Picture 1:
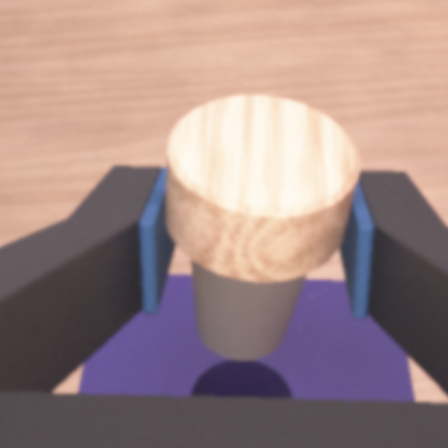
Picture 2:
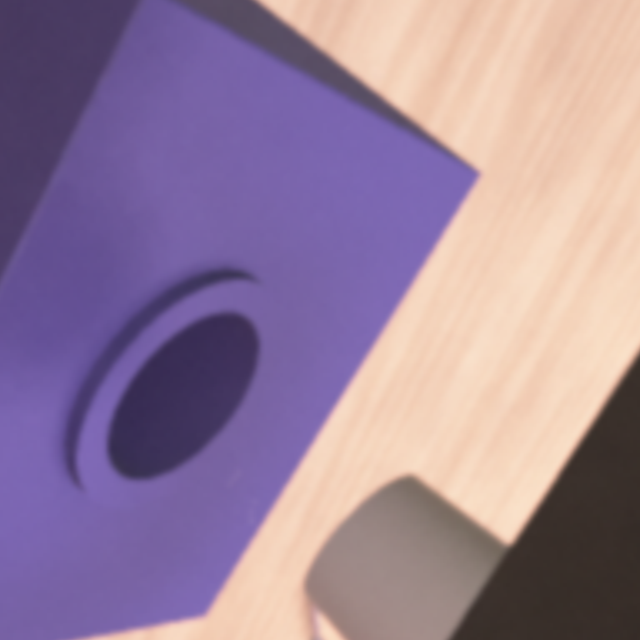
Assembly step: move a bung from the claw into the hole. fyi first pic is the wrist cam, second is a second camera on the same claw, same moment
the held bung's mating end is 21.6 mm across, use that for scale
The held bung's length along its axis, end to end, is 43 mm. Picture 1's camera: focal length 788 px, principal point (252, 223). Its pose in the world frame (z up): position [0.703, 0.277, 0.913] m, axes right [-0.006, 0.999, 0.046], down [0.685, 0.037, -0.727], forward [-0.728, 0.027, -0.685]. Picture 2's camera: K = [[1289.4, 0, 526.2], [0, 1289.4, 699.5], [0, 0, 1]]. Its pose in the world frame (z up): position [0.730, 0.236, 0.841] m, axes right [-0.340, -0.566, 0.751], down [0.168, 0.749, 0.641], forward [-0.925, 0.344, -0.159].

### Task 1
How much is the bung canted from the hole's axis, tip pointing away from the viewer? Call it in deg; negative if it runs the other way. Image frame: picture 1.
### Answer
-1
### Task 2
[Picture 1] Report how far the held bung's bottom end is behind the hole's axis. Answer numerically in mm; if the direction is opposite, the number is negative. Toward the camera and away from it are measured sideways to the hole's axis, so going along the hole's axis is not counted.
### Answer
-0.1
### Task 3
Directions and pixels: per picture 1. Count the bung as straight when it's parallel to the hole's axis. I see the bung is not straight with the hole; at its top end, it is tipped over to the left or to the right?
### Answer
It is tipped to the right.
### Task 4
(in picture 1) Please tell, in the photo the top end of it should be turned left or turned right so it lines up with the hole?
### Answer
left
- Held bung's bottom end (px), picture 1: (241, 323)
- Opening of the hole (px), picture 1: (241, 401)
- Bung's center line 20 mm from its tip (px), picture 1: (251, 249)
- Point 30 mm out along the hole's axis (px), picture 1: (247, 310)
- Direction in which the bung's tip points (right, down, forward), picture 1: [-0.10, 0.73, 0.67]
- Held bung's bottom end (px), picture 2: (362, 537)
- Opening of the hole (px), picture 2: (186, 398)
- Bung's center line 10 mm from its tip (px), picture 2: (430, 600)
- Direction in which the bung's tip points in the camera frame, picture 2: [-0.73, -0.68, 0.13]
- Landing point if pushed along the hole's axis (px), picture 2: (190, 391)
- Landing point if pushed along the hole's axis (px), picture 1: (236, 401)
